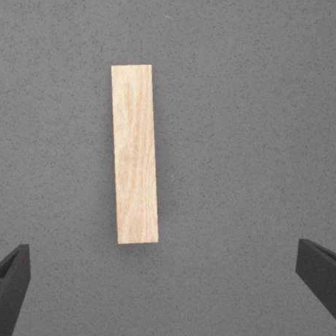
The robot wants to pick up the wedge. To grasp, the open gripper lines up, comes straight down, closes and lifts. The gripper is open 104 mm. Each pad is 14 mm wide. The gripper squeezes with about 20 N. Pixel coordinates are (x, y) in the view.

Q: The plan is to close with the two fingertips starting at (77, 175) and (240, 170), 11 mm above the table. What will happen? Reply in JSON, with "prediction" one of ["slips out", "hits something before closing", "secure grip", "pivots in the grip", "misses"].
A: {"prediction": "secure grip"}
